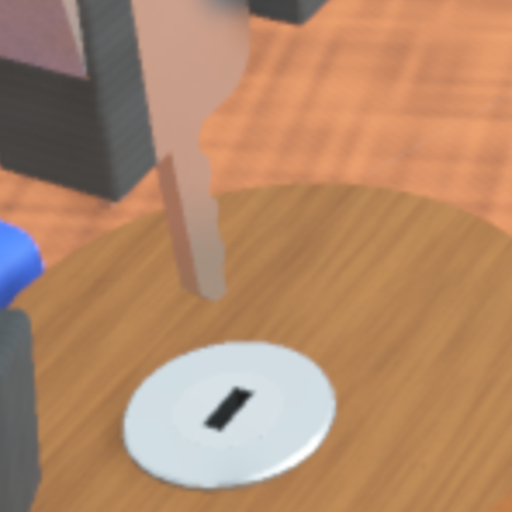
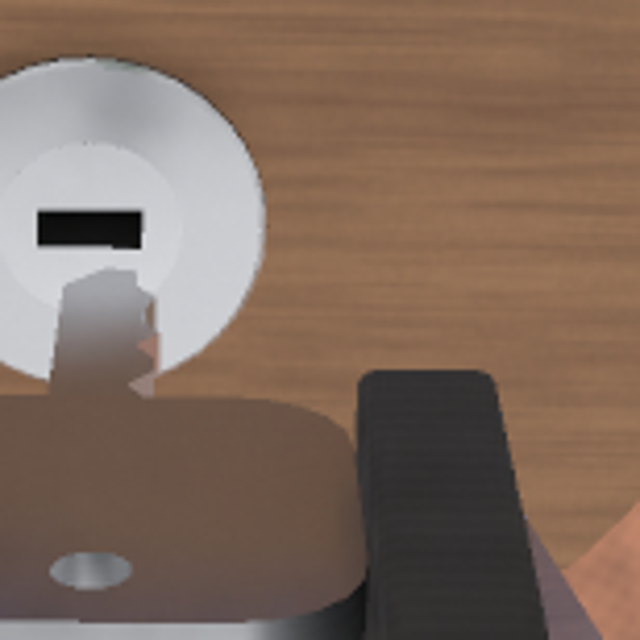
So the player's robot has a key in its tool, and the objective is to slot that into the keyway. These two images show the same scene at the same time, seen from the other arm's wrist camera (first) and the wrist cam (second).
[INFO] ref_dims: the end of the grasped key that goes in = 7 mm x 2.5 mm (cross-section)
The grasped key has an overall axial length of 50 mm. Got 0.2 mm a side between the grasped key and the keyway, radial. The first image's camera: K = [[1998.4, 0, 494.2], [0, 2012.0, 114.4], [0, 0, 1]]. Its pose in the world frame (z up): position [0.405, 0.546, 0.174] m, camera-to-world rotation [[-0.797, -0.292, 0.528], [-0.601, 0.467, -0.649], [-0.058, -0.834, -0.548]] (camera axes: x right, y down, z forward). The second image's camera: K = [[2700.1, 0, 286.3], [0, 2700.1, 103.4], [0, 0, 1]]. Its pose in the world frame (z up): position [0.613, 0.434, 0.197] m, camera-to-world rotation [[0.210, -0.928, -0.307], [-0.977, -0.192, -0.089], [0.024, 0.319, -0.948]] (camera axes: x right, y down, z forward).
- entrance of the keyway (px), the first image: [228, 409]
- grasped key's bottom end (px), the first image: [212, 294]
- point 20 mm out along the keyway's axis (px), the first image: [205, 272]
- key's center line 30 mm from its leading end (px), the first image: [166, 68]
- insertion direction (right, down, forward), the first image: [0.06, 0.83, 0.55]
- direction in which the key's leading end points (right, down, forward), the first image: [0.09, 0.84, 0.53]
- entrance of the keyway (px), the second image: [90, 228]
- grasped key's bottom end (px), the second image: [119, 287]
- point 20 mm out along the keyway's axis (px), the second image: [75, 342]
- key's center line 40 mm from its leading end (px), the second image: [94, 562]
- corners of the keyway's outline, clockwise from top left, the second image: [37, 209], [142, 210], [142, 248], [38, 247]
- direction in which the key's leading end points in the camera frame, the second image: [-0.03, -0.29, 0.96]
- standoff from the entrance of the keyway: 14.5 mm
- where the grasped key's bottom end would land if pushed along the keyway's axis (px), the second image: [126, 208]
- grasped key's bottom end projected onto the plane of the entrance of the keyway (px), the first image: [228, 391]

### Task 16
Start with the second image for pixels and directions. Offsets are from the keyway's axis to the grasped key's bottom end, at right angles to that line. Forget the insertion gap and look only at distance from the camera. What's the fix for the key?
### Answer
Move it away from the camera.

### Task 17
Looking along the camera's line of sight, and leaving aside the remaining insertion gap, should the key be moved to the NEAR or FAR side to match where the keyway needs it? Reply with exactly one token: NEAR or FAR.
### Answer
FAR

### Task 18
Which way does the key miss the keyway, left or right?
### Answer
right

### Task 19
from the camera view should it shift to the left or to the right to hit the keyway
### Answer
to the left

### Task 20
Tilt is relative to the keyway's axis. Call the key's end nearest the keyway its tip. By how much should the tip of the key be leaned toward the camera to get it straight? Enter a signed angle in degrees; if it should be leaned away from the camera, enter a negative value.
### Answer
2.0°

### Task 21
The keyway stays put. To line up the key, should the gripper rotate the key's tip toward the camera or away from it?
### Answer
Rotate the tip 2.0° toward the camera.

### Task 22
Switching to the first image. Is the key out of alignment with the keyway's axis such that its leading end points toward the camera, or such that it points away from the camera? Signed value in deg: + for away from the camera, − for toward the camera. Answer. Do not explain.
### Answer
-1.3
